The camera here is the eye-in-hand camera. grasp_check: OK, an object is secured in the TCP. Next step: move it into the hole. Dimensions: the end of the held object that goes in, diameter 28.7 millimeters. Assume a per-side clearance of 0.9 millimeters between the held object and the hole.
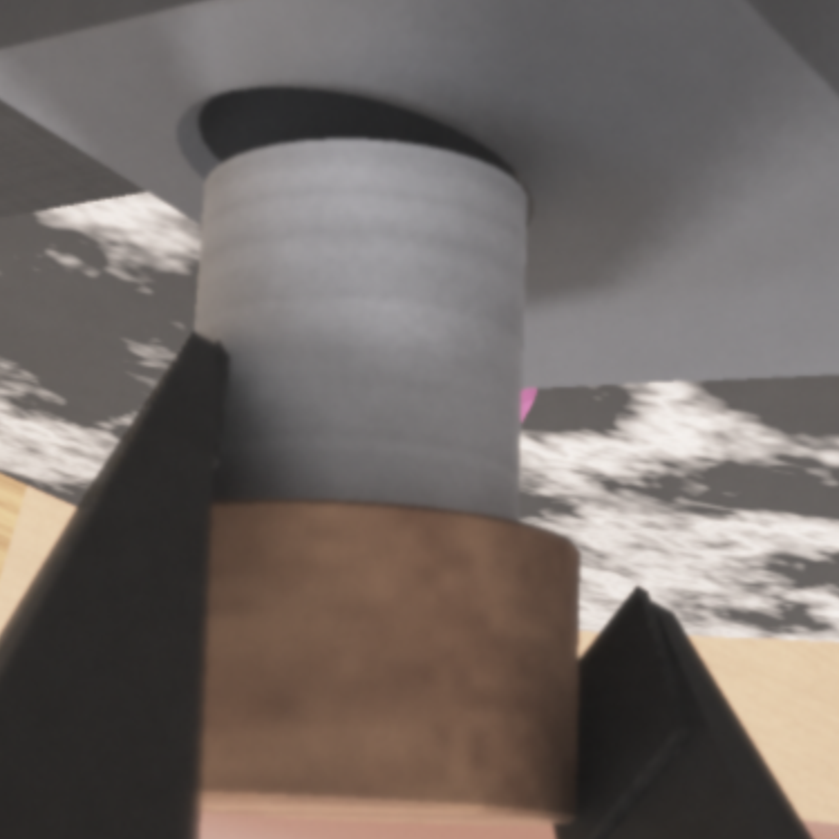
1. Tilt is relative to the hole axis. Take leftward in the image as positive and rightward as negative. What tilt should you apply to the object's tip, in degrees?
-10°

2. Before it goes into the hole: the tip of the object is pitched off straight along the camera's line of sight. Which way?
Toward the lens

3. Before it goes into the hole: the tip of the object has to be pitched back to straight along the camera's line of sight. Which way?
Away from the lens

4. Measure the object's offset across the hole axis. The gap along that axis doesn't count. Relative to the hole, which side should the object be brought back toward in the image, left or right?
Left

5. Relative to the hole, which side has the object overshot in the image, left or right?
Right

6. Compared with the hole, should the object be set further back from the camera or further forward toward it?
Further back

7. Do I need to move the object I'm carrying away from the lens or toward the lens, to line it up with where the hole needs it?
I need to move it away from the lens.
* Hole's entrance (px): (353, 176)
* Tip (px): (365, 198)
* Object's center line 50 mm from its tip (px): (337, 772)
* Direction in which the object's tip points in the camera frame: [0.05, -0.96, 0.27]
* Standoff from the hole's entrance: 4.1 mm
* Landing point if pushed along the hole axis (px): (375, 158)
